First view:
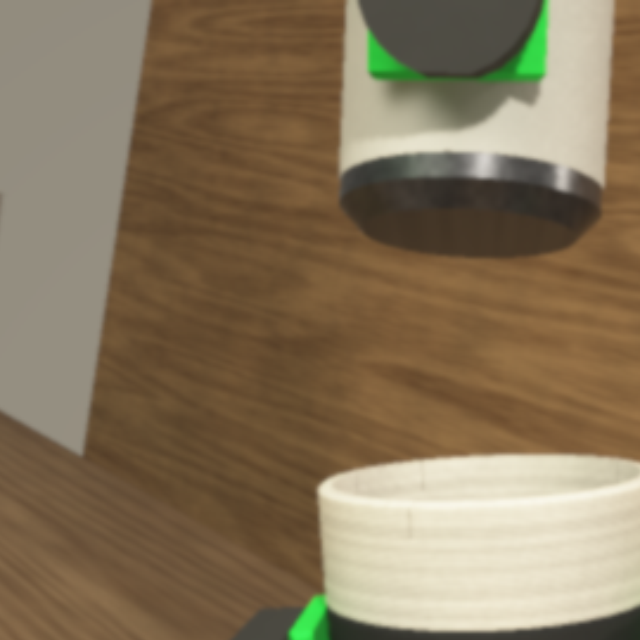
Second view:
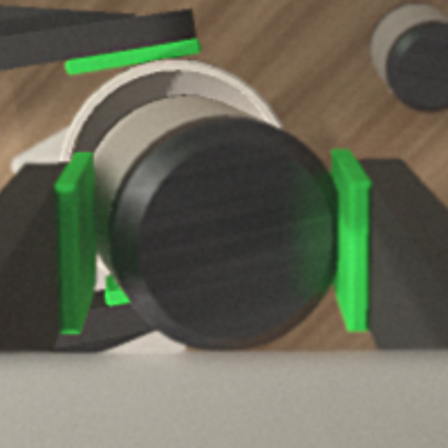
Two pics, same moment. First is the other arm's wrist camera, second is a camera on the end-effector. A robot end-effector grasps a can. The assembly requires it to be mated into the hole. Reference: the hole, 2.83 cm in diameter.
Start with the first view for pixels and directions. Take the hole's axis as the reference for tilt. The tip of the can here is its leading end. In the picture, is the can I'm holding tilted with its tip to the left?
Yes
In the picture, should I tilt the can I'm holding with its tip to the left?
No
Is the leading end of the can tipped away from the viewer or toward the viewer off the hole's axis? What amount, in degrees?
11° toward
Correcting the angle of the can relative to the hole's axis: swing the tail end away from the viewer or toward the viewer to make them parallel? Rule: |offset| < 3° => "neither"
toward
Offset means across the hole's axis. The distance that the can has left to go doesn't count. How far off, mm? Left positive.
0.7 mm
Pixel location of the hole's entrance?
(486, 475)
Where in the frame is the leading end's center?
(469, 235)
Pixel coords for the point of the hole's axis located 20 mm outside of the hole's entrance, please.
(477, 248)
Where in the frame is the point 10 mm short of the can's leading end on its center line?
(474, 118)
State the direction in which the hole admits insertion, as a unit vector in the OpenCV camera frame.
[0.05, 0.97, 0.25]
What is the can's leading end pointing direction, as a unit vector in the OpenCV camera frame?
[-0.05, 1.00, 0.07]
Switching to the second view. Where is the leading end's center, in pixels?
(178, 193)
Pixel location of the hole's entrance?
(176, 179)
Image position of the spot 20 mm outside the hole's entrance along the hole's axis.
(178, 198)
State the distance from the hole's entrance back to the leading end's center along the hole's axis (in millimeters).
21.1
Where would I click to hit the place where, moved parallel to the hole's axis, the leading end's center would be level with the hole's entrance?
(176, 173)
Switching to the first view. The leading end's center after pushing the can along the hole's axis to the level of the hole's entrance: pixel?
(479, 476)
